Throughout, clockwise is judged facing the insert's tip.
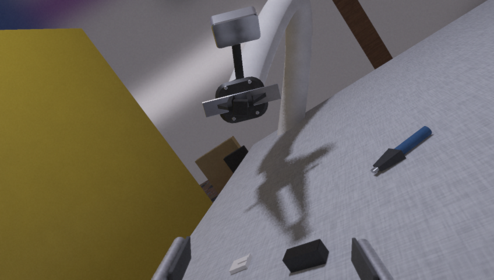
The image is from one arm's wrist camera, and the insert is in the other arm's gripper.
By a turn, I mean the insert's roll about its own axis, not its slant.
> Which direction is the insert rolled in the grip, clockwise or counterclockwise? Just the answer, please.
clockwise

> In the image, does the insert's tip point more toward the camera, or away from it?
toward

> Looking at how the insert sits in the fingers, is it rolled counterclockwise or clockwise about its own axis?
clockwise
